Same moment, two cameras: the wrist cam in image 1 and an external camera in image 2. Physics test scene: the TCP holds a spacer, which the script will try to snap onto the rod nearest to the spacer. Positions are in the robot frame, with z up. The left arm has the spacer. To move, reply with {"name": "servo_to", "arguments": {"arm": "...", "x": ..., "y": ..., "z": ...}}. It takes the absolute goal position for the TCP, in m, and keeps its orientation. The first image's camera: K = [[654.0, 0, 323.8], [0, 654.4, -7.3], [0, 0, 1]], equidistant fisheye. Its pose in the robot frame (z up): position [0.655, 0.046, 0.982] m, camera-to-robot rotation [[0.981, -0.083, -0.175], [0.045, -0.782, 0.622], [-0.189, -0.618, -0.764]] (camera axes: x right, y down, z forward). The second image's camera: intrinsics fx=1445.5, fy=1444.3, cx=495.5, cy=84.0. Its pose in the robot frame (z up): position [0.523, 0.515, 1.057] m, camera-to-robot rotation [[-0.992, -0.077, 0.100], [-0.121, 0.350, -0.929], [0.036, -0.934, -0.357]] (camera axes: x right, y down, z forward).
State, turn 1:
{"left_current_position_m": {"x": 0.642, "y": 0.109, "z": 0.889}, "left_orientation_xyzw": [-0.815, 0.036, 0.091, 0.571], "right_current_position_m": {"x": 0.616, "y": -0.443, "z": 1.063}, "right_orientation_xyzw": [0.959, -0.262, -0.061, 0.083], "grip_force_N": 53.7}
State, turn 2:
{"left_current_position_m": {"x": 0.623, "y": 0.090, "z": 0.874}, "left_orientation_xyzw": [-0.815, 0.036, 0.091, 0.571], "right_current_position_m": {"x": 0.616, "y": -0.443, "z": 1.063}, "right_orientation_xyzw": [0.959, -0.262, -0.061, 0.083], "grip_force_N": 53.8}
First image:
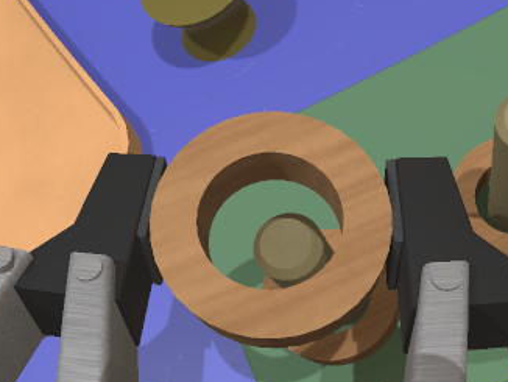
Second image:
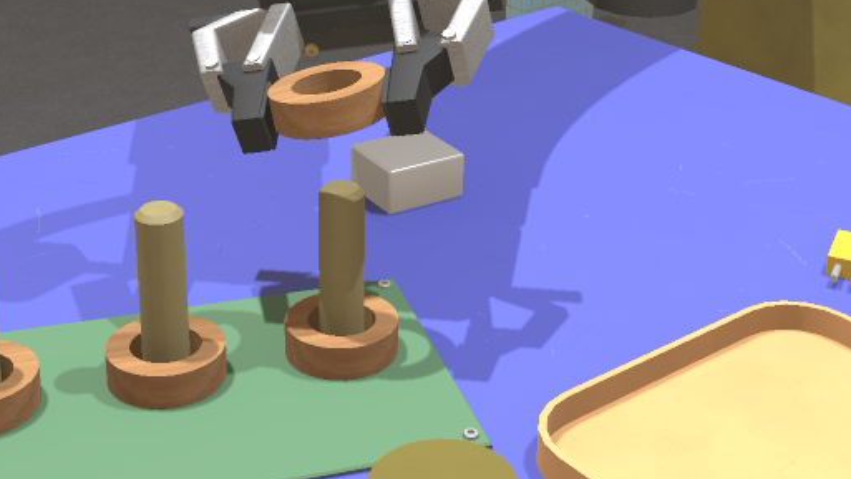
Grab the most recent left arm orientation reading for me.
[-0.815, 0.036, 0.091, 0.571]
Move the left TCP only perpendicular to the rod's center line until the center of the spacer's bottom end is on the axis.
{"name": "servo_to", "arguments": {"arm": "left", "x": 0.619, "y": 0.096, "z": 0.874}}
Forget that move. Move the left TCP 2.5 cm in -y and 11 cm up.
{"name": "servo_to", "arguments": {"arm": "left", "x": 0.623, "y": 0.065, "z": 0.984}}
